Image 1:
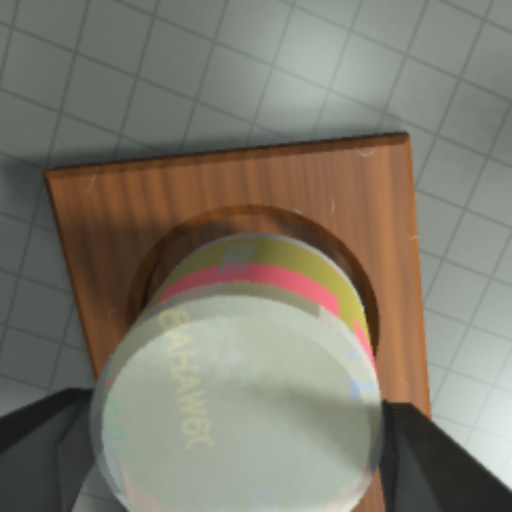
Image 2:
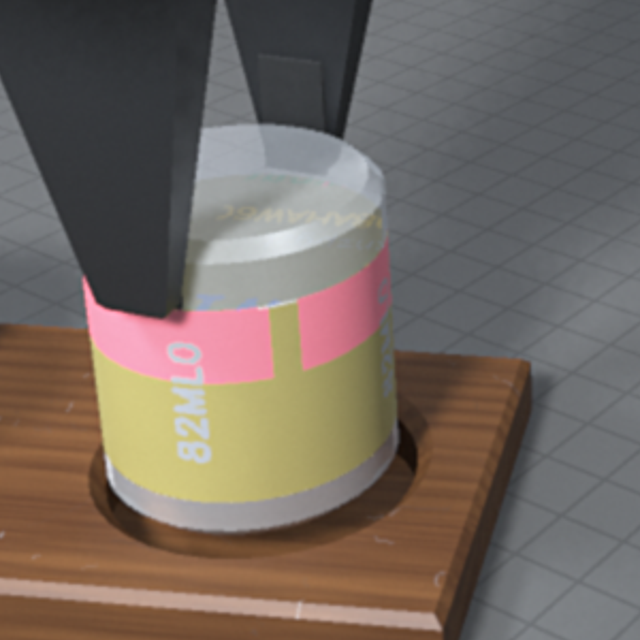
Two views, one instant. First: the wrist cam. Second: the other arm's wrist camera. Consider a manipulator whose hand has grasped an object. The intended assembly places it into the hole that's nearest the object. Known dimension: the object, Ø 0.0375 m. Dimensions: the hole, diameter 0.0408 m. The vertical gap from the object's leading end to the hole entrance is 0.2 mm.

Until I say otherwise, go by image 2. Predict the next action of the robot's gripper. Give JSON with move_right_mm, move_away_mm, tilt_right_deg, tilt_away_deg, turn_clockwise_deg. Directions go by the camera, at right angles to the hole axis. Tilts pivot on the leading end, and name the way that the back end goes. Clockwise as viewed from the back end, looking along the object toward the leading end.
{"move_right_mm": 1.1, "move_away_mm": 0.8, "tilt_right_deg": 0, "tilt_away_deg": 0, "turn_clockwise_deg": 0}
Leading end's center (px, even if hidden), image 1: [261, 333]
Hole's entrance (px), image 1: [254, 330]
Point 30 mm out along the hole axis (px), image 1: [238, 400]
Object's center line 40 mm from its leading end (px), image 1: [239, 438]
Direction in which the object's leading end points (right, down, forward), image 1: [-0.08, -0.35, 0.93]
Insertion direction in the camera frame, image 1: [-0.08, -0.35, 0.93]
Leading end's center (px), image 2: [255, 458]
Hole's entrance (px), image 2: [263, 455]
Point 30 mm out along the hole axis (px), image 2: [247, 254]
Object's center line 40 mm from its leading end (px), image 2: [232, 184]
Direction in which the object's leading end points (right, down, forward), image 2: [-0.01, 0.92, 0.39]
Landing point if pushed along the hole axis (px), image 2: [255, 459]
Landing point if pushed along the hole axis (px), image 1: [261, 333]
